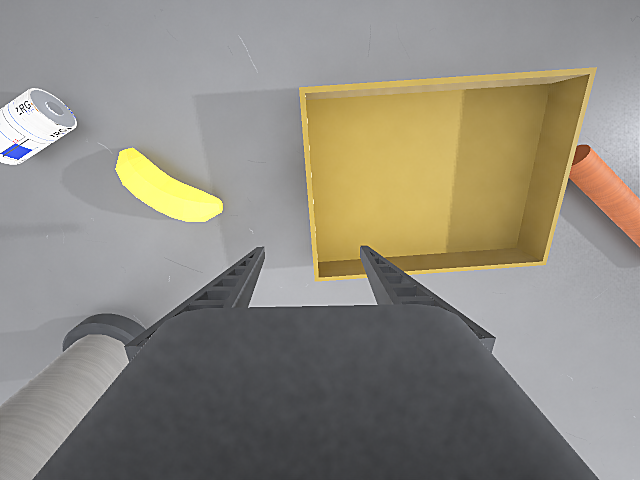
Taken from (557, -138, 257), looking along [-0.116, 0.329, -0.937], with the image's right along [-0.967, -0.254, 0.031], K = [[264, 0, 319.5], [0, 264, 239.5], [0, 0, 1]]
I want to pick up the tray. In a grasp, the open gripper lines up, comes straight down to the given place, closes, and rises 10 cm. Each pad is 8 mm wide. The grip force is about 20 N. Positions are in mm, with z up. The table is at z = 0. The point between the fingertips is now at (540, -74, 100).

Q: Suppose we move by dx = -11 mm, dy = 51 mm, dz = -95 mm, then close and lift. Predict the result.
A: A finger hits the tray on the way in.

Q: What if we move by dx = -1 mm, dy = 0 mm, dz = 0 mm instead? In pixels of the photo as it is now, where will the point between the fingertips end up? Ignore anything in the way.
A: (314, 252)

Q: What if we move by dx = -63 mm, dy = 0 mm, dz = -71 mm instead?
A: (378, 236)

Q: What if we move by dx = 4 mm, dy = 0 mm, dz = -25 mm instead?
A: (307, 237)

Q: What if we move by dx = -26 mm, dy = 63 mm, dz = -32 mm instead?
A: (324, 310)

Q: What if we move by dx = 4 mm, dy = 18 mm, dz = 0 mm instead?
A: (300, 275)

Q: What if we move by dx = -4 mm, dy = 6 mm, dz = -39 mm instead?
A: (315, 239)

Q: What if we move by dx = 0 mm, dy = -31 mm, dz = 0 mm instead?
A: (325, 205)

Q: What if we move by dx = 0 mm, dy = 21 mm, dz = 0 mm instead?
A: (305, 279)
